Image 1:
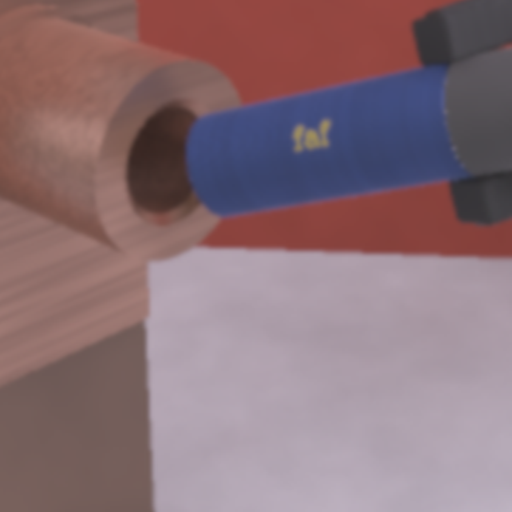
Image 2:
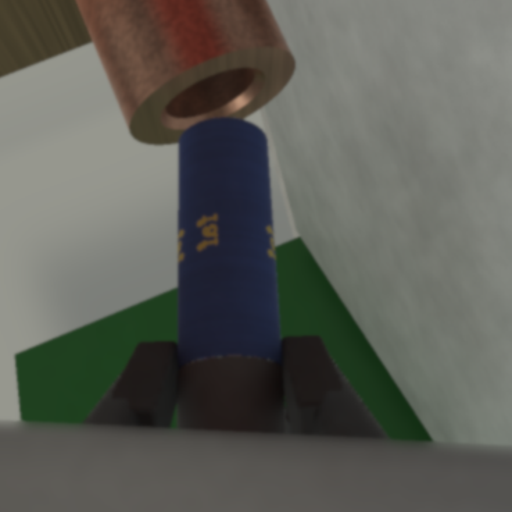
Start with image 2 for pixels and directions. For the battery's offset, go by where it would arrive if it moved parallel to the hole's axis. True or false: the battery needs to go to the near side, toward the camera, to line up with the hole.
False
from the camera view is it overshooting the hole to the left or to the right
to the left
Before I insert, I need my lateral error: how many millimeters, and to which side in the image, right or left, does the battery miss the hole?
2 mm, left
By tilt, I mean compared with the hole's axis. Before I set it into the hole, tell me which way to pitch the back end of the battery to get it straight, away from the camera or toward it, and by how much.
Away from the camera by 19°
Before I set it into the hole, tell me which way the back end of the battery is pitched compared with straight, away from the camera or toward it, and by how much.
Toward the camera by 19°
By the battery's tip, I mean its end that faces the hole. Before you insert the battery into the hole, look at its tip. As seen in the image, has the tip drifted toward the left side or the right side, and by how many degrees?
The right side, 18 degrees
